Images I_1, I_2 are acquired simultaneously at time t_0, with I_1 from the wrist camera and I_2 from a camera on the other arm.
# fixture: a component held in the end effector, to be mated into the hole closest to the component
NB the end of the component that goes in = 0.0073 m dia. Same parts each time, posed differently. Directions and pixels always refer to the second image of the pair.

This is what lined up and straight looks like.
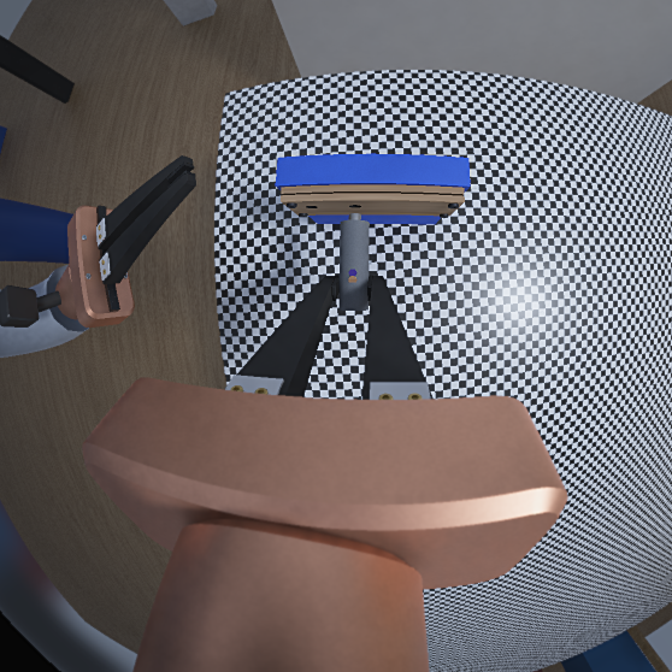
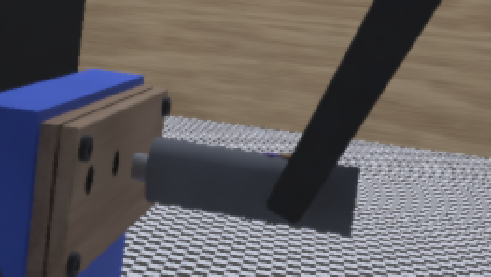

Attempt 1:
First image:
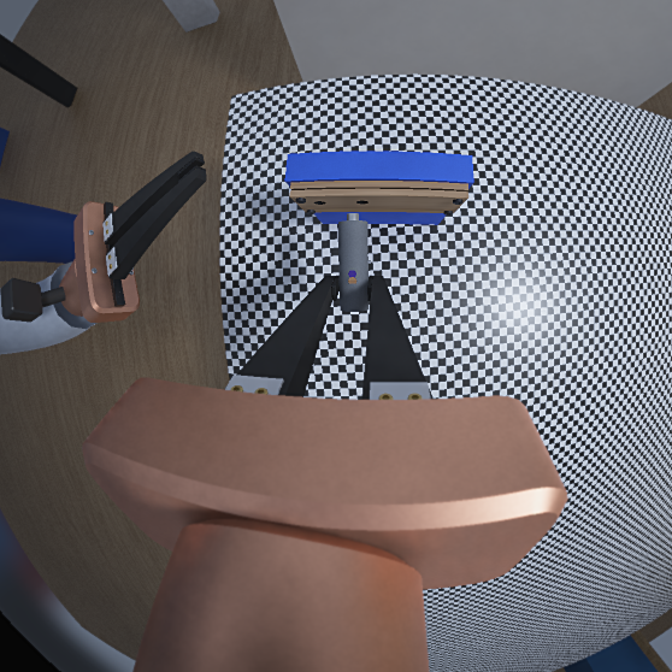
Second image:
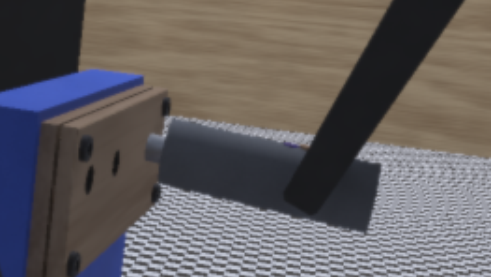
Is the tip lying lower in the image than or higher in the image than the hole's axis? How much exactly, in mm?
Higher, 5.7 mm
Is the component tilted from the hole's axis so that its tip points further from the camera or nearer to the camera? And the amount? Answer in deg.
Nearer, 2°
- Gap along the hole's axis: 9.2 mm
